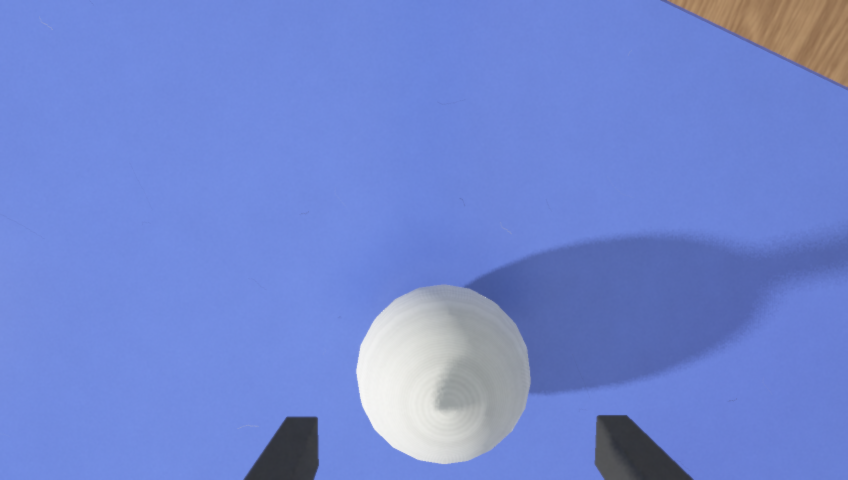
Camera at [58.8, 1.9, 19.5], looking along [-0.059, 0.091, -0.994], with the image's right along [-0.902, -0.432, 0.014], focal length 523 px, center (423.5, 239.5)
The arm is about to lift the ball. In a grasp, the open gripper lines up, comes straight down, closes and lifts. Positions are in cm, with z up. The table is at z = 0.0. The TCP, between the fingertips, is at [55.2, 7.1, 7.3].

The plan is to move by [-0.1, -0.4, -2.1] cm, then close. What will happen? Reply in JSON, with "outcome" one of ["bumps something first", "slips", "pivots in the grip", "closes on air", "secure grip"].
{"outcome": "slips"}

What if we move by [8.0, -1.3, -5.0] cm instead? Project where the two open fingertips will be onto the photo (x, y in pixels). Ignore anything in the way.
[139, 233] and [347, 234]

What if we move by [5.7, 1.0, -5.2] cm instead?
[179, 323] and [380, 323]

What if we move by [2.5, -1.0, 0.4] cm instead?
[234, 371] and [527, 370]

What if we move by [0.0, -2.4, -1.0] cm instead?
[364, 342] and [626, 341]

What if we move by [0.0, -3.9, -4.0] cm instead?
[393, 272] and [609, 272]

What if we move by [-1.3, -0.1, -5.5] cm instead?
[384, 376] and [577, 376]

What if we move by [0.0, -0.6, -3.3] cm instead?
[346, 373] and [567, 372]

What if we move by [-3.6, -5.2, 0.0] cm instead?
[546, 314] and [827, 314]
